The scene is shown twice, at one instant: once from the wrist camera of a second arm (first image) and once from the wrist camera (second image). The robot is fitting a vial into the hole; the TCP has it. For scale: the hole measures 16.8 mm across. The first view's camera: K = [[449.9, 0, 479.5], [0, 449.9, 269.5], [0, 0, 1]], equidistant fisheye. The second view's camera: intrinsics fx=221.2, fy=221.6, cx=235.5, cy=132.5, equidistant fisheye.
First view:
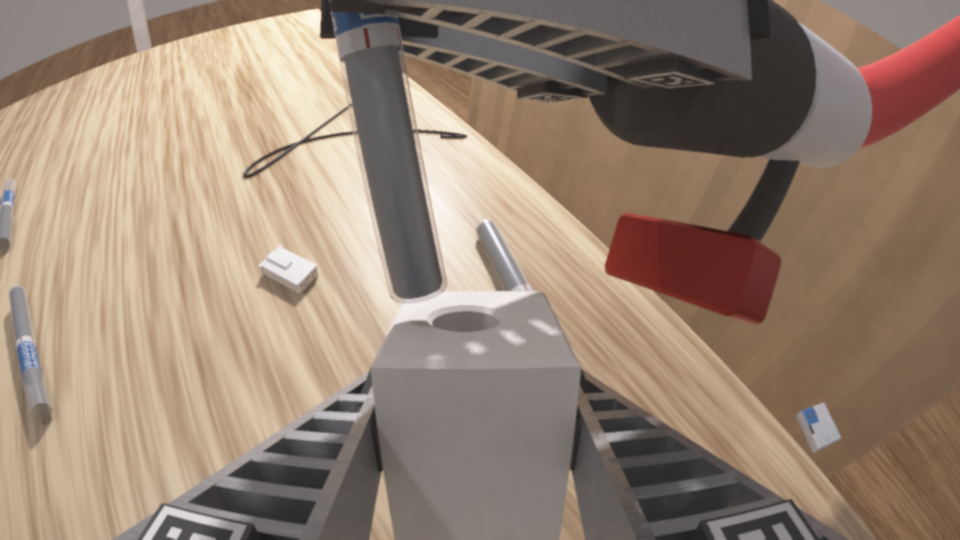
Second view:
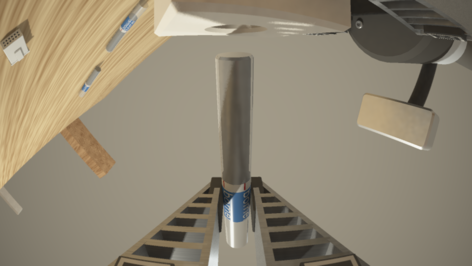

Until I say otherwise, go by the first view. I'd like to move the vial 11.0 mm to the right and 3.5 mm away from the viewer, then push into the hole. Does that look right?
No. Tilt the vial's tail end 10° to the right and 4° away from the viewer, pivoting on its leading end. Then make that move, and guide it straight in.
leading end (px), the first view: (419,292)
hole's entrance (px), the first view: (465,317)
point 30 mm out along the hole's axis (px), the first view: (464,195)
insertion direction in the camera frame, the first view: [0.00, 0.97, 0.25]
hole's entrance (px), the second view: (235,29)
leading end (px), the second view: (234,54)
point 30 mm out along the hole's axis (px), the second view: (236,122)
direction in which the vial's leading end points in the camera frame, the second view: [-0.01, -0.87, -0.49]
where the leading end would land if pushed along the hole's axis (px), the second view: (234,33)
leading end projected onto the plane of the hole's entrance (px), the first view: (420,323)
